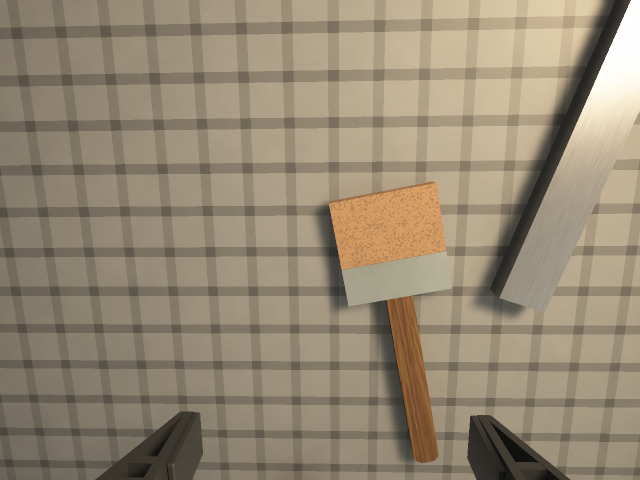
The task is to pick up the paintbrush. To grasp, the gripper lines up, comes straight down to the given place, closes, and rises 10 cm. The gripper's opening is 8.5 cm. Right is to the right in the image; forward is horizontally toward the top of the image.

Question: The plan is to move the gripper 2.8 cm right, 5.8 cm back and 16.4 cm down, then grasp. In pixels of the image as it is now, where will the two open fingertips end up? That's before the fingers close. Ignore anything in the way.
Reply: (312, 356) and (432, 357)

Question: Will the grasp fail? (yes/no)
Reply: no

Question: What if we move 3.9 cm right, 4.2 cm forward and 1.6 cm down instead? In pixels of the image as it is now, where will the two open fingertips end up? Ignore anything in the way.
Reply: (322, 294) and (580, 295)

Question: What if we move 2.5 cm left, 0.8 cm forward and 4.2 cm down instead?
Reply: (171, 349) and (376, 351)

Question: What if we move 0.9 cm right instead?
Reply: (229, 433) and (497, 437)

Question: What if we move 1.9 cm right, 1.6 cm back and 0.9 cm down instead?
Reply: (266, 457) and (511, 461)

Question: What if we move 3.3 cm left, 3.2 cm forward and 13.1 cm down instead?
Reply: (208, 245) and (349, 245)

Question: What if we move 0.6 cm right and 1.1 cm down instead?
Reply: (227, 413) and (475, 416)

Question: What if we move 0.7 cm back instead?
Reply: (203, 451) and (466, 455)
